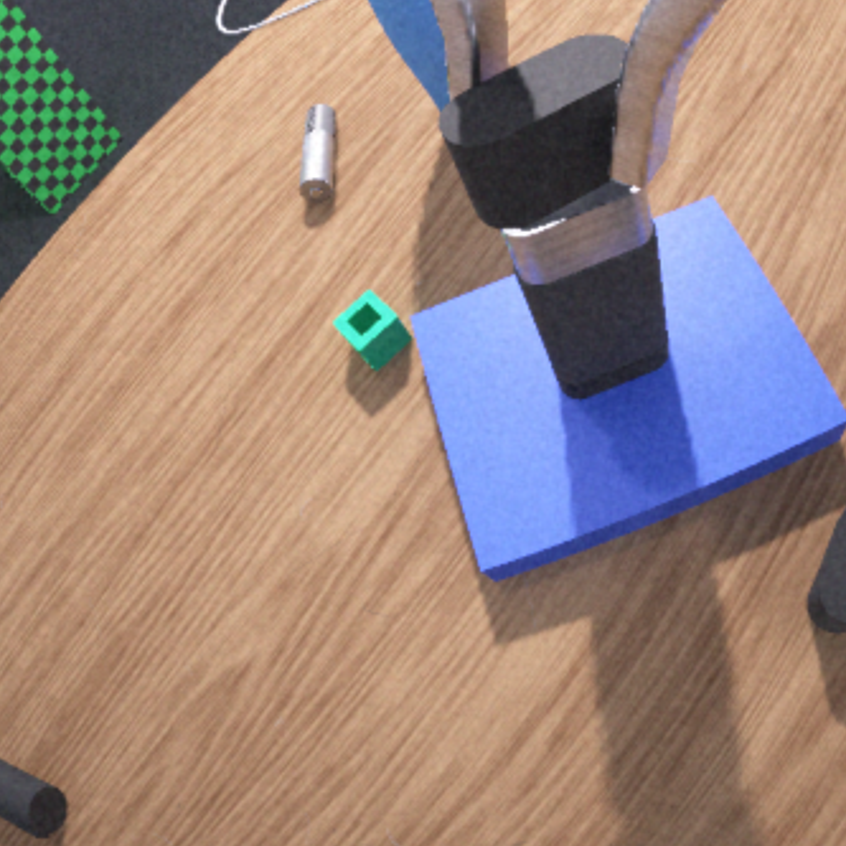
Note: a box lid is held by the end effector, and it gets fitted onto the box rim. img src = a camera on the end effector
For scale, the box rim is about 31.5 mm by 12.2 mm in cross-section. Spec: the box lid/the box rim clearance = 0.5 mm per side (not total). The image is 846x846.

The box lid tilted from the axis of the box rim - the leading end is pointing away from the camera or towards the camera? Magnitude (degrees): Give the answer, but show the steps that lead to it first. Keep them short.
Leading end at (562, 171)
20 mm back along its center line: (537, 87)
If it were straight, that would be at (540, 92)
The difference has a component of 5.0 px away from the camera
At about 3.67 px/mm, that's 5.0 / 3.67 = 1.4 mm
Its top leans asin(1.4 / 20) = 4° that way, so its leading end points towards the camera
Answer: 4 degrees towards

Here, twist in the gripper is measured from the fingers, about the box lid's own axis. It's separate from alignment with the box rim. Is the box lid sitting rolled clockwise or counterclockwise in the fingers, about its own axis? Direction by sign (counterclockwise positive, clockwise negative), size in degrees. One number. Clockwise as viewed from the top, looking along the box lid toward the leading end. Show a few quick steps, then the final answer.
Across its leading end, its midline runs from (478, 217) to (641, 129)
Square in the fingers, that would run from (511, 240) to (606, 113)
So it's rolled about 30° clockwise
Answer: -30

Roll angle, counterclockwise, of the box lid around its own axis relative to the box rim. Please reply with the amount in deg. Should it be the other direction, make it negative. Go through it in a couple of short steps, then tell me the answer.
Across its leading end, its midline runs from (478, 217) to (641, 129)
Matched to the box rim, that would run from (473, 207) to (649, 138)
So it's rolled about 10° counterclockwise
Answer: 10

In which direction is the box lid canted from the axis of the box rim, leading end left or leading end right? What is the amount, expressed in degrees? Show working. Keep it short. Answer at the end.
Leading end at (562, 171)
20 mm back along its center line: (537, 87)
If it were straight, that would be at (540, 92)
The difference has a component of 1.3 px left
At about 5.92 px/mm, that's 1.3 / 5.92 = 0.2 mm
Its top leans asin(0.2 / 20) = 1° that way, so its leading end points right
Answer: 1 degree right

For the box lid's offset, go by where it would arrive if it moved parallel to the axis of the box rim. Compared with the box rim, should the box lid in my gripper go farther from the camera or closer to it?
It should go farther from the camera.

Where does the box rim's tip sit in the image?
(570, 193)

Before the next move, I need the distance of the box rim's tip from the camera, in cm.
14.3 cm

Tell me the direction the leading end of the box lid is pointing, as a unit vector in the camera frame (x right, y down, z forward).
[0.29, 0.58, 0.76]

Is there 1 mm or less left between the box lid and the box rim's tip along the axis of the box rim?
no

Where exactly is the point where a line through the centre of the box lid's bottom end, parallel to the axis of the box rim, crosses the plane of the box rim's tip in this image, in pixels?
(571, 203)
